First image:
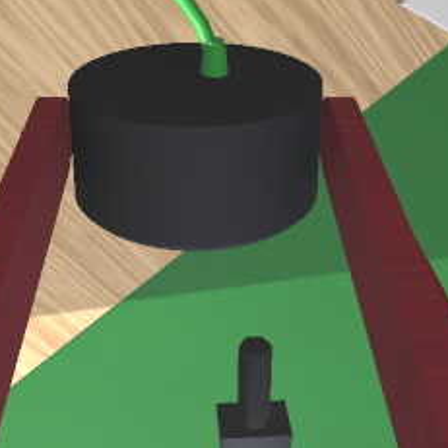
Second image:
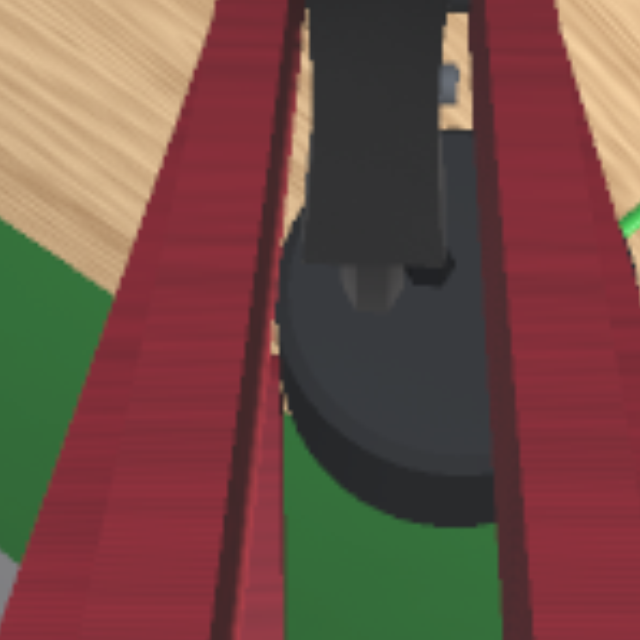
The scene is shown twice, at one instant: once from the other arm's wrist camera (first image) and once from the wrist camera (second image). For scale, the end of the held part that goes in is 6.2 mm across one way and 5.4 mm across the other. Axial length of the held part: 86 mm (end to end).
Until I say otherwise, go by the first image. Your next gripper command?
Shift the held part 8 mm to the left and 13 mm further from the camera. Then slide it straight in.
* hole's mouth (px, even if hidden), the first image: (214, 186)
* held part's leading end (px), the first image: (255, 345)
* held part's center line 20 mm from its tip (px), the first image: (253, 432)
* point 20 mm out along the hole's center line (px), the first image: (213, 279)
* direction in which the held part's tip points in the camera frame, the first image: [0.00, -0.93, -0.38]
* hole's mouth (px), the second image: (428, 263)
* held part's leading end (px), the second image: (372, 288)
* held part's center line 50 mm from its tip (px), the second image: (376, 41)
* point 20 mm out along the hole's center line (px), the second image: (434, 188)
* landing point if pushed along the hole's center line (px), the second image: (371, 376)
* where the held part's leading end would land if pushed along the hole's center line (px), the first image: (258, 221)

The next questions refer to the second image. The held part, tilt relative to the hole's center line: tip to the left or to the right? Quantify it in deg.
0.0°
